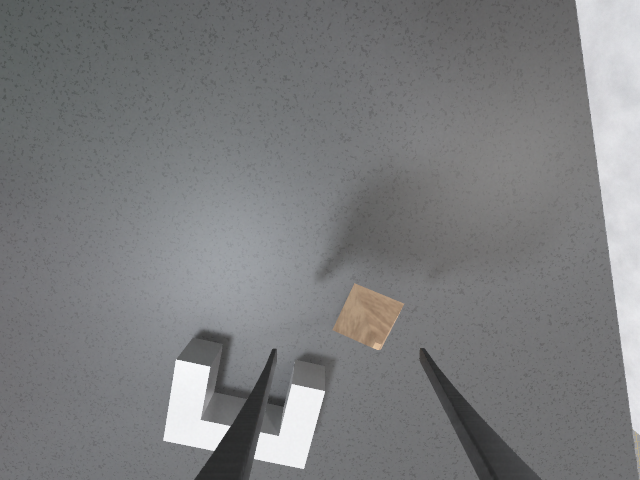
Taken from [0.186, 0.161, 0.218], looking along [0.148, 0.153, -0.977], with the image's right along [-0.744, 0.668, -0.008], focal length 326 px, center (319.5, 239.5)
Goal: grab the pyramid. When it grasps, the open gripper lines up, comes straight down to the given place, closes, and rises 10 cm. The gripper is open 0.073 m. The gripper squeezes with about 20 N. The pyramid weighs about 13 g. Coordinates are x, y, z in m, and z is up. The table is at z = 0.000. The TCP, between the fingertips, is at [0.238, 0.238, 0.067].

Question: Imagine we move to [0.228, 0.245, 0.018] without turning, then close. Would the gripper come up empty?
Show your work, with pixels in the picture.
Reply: Open fingertips: [304, 310] and [416, 310]
Their height above the table: 0.018 m
Way in: clear.
The fingers overlap it by 0.010 m from their tips.
They meet a corner or a slope.
That's too steep for friction to hold.
Answer: Yes
